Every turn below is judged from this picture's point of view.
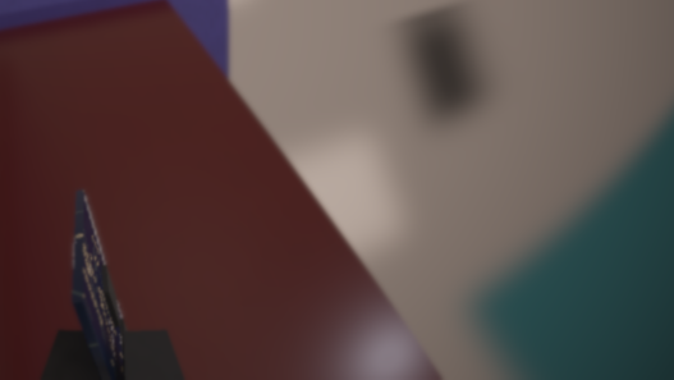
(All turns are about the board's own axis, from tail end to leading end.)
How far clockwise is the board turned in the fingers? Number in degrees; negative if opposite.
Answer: -14

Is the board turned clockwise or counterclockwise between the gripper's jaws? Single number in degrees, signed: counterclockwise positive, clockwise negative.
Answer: 14
